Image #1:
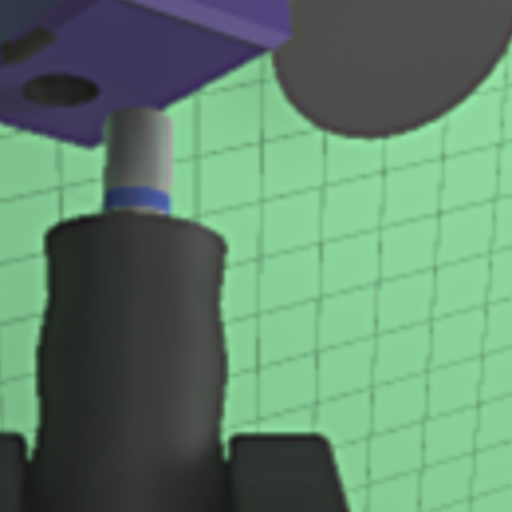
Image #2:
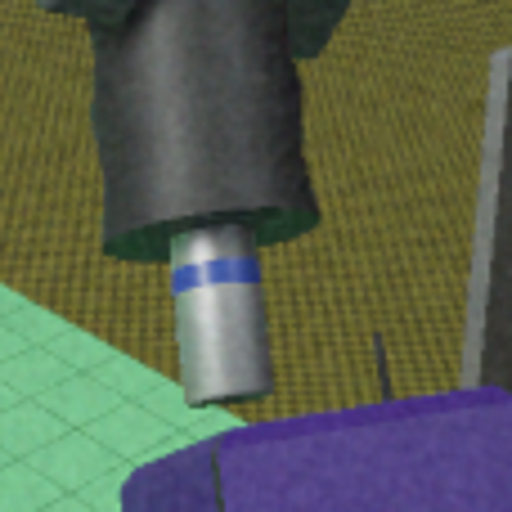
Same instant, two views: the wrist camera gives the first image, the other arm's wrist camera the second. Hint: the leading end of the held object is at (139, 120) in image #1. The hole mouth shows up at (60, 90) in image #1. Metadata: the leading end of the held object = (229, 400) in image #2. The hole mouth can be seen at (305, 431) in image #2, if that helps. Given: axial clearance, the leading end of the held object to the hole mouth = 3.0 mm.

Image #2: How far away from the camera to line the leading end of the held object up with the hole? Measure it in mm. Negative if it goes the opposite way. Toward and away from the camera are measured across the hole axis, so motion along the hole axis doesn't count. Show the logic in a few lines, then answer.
Image #2: tip at (229, 400), hole at (305, 431)
Image #1: tip at (139, 120), hole at (60, 90)
Let g be the gap along the axis, d the offset away from image #2's camera, and s the offset to the right in image #2
s ≈ -5.6 mm
In image #2 it looks 3.3 mm out along the axis: 1.0 g - 0.05 d = 3.3
In image #1 it looks 8.4 mm across the axis (right is positive): -0.76 d - 0.65 s = 8.4
Solving: g = 3.0 mm, d = -6.3 mm
Final answer: 6.3
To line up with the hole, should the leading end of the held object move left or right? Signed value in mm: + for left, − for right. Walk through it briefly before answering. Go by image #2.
Tip at (229, 400), hole at (305, 431)
Gap along the axis ≈ 3.0 mm
Pushed straight in, it lands at (235, 440)
Its miss has a component of 70.6 px left
Scale that way ≈ 12.52 px/mm
Offset = 70.6 / 12.52 = 5.6 mm
Final answer: -5.6
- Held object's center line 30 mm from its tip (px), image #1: (129, 436)
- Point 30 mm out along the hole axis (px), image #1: (52, 399)
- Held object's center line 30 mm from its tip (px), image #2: (190, 37)
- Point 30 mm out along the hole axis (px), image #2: (250, 76)
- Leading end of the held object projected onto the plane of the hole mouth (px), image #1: (139, 93)
